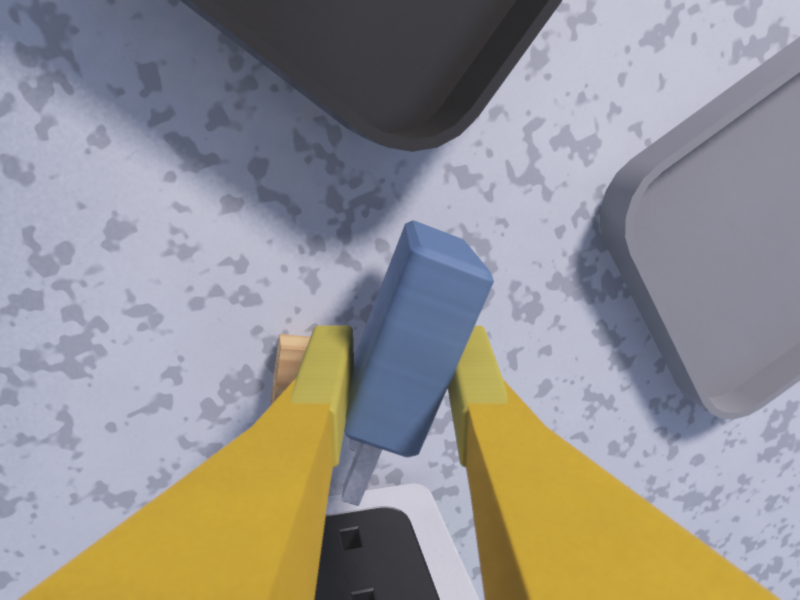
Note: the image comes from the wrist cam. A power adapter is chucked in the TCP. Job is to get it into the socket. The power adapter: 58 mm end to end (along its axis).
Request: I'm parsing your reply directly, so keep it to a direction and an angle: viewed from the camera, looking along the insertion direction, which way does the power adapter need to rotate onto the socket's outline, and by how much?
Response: counterclockwise 13.6°
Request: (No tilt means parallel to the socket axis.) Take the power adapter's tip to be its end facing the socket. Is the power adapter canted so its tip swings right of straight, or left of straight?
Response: Left
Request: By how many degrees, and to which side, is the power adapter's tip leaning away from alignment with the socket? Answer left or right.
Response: 21.4 degrees, left
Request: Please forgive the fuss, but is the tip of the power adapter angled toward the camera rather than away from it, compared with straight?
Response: Yes
